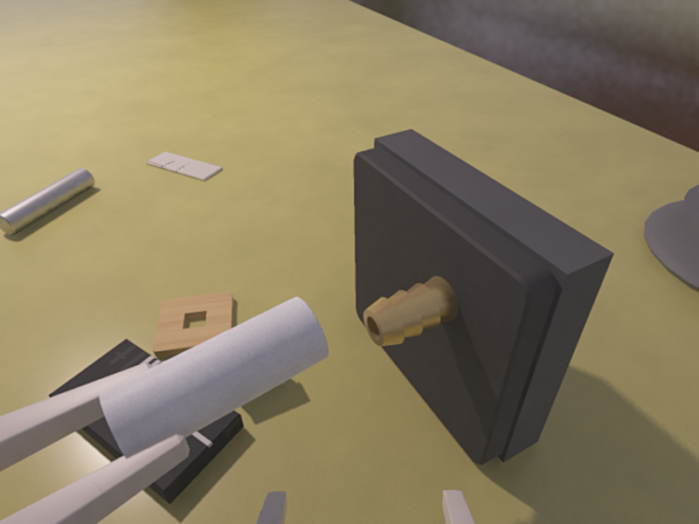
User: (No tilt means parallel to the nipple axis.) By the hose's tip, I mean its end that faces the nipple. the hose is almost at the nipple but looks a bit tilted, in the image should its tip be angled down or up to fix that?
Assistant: its tip should be angled down.
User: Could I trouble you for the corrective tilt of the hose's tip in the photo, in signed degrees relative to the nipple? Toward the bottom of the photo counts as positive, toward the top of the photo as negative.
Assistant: +6°
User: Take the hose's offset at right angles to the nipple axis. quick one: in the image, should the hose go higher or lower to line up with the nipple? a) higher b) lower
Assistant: b
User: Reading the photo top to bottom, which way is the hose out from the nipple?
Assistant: Toward the top
